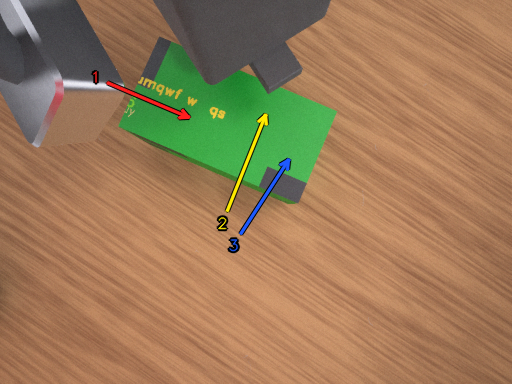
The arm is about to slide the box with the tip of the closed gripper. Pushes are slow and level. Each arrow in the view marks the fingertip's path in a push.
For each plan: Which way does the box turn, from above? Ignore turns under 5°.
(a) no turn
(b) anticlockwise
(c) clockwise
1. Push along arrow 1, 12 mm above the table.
a
